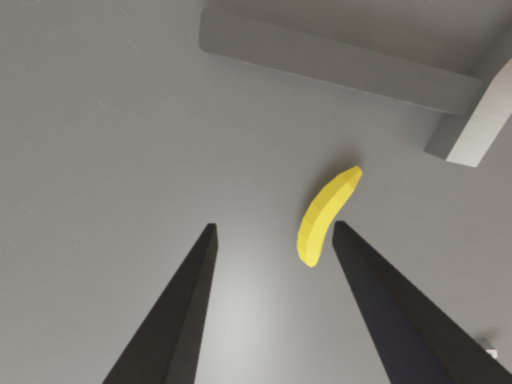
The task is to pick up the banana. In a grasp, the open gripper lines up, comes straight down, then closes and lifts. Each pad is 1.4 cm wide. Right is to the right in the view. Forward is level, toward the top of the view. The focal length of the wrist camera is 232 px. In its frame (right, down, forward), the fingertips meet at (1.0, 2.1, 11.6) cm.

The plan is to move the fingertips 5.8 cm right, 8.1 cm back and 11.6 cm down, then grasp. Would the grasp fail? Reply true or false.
false

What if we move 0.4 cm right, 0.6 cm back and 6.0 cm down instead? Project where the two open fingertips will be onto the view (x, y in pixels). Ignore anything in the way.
(234, 193) and (311, 191)

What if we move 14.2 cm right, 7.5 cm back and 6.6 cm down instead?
(390, 258) and (454, 256)

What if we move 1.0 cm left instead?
(197, 233) and (312, 231)

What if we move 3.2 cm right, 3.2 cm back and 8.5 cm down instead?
(268, 207) and (333, 206)

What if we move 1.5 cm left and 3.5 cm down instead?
(201, 201) and (292, 200)

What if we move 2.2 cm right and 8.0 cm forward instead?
(264, 48) and (426, 45)

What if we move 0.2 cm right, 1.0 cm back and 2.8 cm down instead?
(228, 221) and (320, 219)
